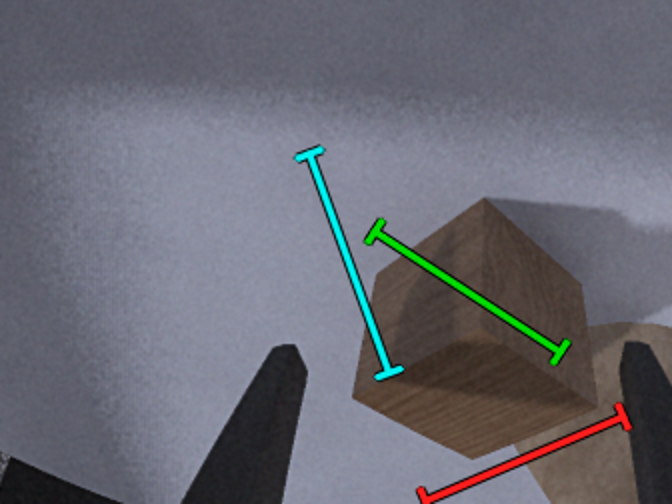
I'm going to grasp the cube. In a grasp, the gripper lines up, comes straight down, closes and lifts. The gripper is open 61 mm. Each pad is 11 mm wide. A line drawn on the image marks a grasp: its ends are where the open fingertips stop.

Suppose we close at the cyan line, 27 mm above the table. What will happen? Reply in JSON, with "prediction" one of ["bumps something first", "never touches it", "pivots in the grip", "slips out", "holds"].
{"prediction": "bumps something first"}
